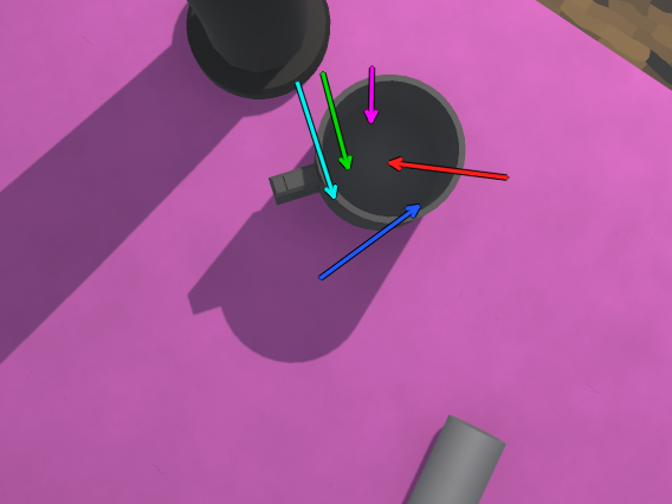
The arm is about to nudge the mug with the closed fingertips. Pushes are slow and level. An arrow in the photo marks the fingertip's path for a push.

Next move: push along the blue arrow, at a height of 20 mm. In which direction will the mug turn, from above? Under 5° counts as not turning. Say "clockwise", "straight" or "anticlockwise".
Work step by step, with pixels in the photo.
The push goes from (320, 277) to (417, 206).
In the photo, it goes mostly right.
The center of mass is at (373, 161). Projected to the push's height, it's at (371, 165).
The push's line passes below the center of mass.
Pushing right, below the center of mass, turns it counterclockwise.
Answer: anticlockwise
